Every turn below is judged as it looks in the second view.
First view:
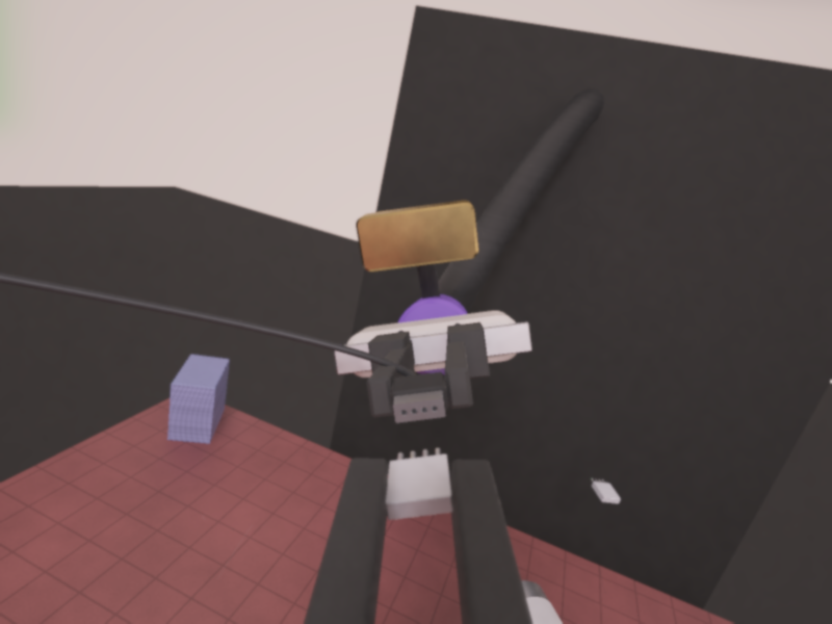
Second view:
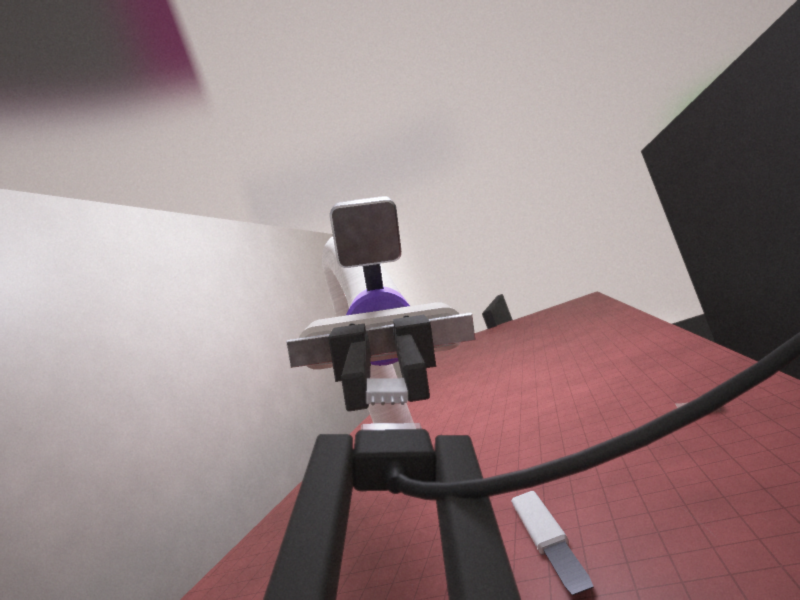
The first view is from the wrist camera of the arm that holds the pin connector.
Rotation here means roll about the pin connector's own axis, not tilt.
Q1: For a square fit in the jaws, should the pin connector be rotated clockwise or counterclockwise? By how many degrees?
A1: Counterclockwise, 8.3 degrees
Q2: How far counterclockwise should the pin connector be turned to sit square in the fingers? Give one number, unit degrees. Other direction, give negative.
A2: 8.3
